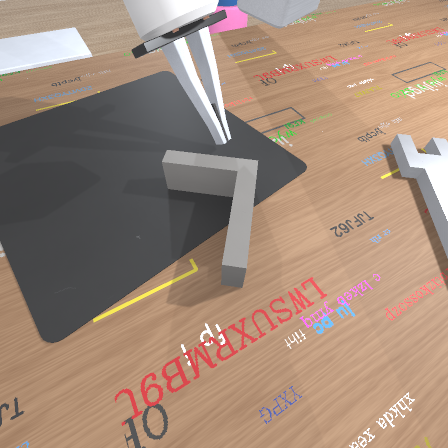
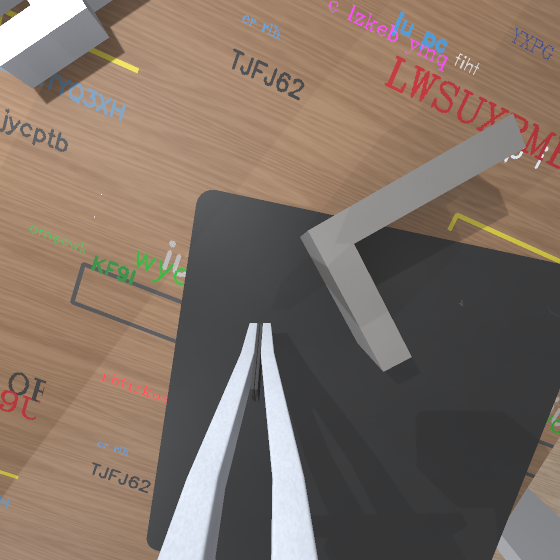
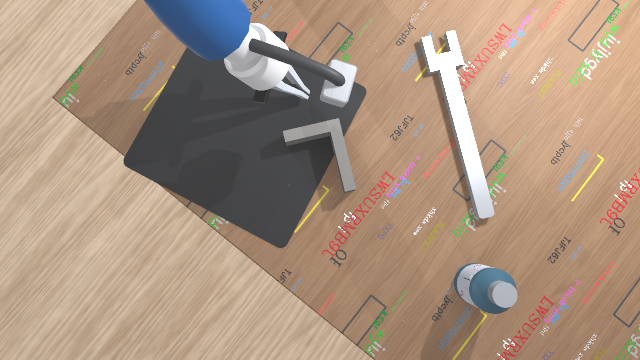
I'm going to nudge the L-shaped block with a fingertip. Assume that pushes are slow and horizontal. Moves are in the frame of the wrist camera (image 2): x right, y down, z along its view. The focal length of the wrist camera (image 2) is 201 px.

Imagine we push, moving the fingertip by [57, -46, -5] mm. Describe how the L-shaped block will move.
It slides along with almost no turn.
